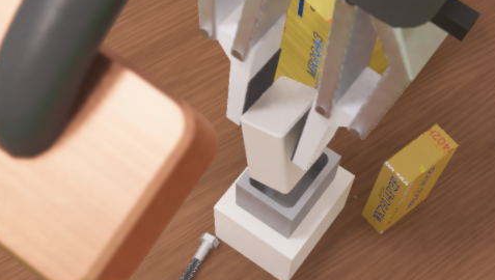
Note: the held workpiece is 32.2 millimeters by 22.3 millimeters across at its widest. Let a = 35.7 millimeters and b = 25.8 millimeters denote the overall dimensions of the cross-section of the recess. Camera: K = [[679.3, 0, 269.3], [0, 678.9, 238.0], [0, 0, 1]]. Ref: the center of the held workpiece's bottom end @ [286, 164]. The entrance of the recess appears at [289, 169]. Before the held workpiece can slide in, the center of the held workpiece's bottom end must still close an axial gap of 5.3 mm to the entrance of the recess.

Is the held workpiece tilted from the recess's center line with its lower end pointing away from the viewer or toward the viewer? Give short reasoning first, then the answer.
Lower end at [286, 164]
30 mm back along its center line: [282, 118]
If it were straight, that would be at [291, 131]
The difference has a component of 12.6 px away from the viewer
At about 1.99 px/mm, that's 12.6 / 1.99 = 6.3 mm
Its top leans asin(6.3 / 30) = 12° that way, so its lower end points toward the viewer
Answer: toward
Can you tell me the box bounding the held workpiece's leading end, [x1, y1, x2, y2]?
[250, 135, 322, 194]
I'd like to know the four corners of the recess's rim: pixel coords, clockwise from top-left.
[288, 129], [331, 157], [290, 211], [245, 181]
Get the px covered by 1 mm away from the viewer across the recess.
1.9
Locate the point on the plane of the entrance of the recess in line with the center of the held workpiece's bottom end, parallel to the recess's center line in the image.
[285, 169]
